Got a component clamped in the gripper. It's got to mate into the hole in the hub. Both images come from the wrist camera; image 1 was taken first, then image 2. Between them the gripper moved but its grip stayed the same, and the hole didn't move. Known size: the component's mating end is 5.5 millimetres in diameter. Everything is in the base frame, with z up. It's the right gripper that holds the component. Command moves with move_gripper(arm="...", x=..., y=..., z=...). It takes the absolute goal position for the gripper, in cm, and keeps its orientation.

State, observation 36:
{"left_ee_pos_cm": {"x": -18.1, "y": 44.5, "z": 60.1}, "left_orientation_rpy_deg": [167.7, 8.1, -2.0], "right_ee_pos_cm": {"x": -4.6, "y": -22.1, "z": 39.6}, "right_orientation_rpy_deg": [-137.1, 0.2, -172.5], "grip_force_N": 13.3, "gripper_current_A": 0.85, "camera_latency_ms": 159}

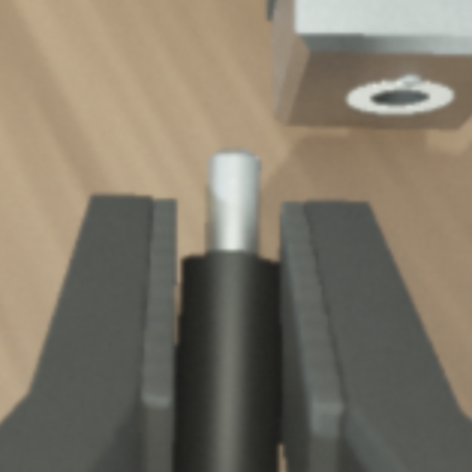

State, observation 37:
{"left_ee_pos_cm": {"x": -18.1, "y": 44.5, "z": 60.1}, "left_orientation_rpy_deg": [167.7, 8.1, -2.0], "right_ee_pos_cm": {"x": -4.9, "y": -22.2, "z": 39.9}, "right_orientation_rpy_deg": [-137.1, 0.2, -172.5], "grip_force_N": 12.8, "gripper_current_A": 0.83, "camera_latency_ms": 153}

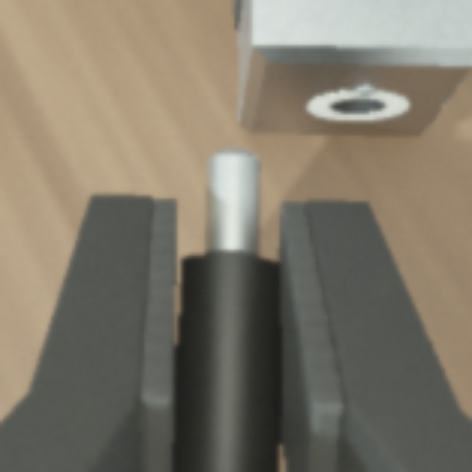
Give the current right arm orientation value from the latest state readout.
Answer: [-137.1, 0.2, -172.5]

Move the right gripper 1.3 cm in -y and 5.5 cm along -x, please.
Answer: move_gripper(arm="right", x=-10.4, y=-23.5, z=39.9)

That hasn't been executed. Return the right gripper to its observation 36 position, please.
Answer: move_gripper(arm="right", x=-4.6, y=-22.1, z=39.6)
